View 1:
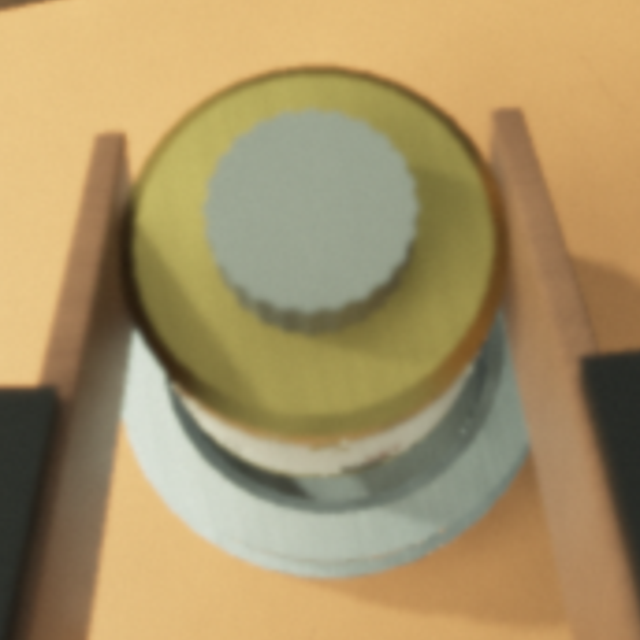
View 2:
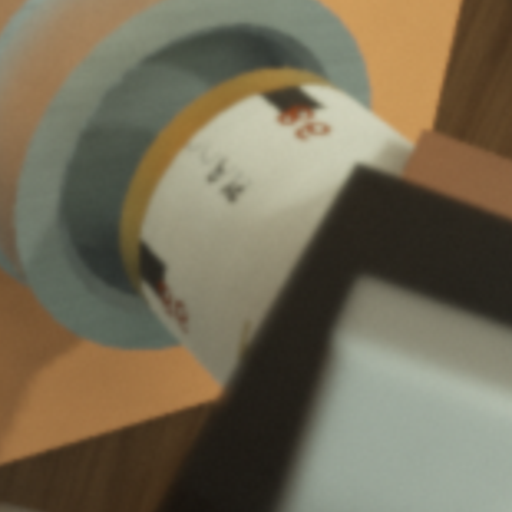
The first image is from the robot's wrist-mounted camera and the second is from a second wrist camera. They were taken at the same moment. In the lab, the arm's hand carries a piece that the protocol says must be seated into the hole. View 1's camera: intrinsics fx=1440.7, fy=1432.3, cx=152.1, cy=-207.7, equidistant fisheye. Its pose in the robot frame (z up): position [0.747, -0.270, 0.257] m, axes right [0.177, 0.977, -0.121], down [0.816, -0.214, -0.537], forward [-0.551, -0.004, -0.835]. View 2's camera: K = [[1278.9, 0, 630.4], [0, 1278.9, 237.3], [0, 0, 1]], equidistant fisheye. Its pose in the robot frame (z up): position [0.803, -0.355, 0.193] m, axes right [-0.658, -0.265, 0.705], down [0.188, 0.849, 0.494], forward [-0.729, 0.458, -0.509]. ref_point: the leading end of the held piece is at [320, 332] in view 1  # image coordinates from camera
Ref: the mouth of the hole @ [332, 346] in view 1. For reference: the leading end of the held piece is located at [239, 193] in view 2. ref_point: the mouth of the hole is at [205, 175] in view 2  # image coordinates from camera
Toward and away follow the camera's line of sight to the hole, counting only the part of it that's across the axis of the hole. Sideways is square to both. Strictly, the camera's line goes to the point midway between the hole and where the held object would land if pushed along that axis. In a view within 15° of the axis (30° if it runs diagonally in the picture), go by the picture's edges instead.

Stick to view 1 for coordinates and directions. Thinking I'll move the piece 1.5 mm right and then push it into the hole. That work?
Yes. It's already straight, so go ahead.
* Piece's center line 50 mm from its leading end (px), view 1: [313, 241]
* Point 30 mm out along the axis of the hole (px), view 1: [331, 303]
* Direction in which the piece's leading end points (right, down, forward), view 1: [0.12, 0.54, 0.83]
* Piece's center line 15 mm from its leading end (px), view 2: [296, 245]
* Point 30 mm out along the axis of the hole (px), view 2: [316, 280]
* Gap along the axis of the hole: 8.5 mm
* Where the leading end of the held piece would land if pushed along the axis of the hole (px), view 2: [210, 166]
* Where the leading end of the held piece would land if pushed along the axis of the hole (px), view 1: [321, 343]

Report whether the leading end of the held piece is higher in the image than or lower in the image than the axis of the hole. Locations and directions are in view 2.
Higher

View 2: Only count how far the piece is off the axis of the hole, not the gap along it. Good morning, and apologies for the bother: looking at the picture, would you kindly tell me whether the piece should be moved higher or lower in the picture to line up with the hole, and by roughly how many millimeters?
Lower, by 1.6 mm
